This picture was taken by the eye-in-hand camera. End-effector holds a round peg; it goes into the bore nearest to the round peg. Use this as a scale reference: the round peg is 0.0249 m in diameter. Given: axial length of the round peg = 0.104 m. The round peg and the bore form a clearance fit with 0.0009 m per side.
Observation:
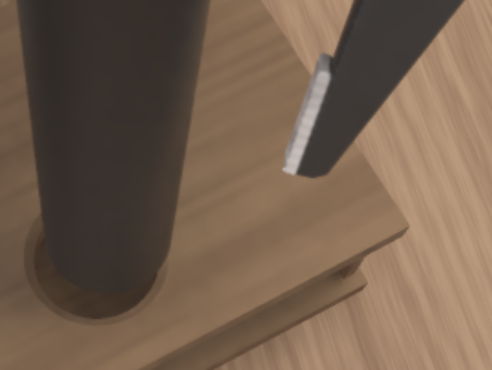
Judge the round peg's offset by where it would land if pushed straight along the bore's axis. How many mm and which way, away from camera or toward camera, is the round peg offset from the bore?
1.4 mm toward the camera.
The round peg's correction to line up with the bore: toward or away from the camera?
Away
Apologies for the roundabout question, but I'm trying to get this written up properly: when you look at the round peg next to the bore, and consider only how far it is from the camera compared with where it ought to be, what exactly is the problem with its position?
It's too close to the camera
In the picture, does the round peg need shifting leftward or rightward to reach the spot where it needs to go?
It needs shifting leftward.
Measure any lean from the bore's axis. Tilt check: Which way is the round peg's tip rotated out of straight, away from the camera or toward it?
The tip is rotated 3° toward the camera.
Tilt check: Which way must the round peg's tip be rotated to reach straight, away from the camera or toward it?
The tip must be rotated 3° away from the camera.
